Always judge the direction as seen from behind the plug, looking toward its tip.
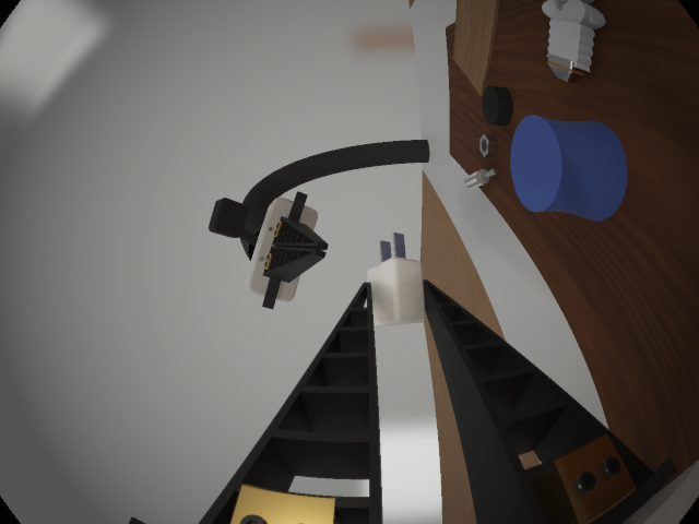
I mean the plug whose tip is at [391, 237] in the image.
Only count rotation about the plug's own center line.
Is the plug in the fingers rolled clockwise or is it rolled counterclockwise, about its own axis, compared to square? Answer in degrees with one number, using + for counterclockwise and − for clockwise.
-29.9

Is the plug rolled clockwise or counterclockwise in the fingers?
Clockwise
